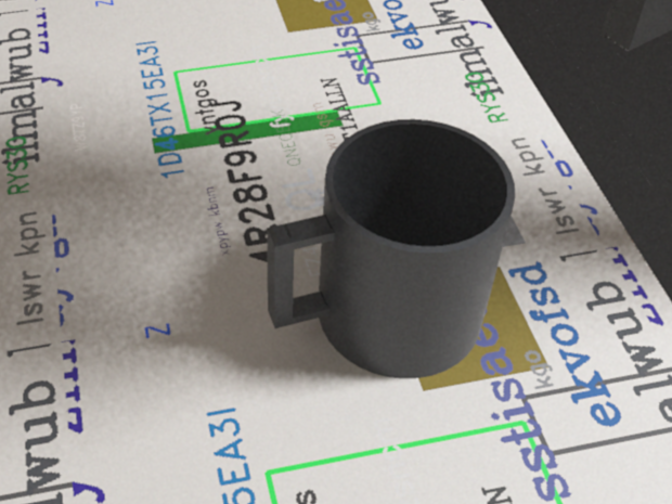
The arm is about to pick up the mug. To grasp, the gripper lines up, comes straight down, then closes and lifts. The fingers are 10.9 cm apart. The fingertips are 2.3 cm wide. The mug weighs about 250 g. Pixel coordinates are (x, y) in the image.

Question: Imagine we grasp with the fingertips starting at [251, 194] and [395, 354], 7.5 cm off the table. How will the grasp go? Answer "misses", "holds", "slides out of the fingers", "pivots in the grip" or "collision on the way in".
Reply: holds
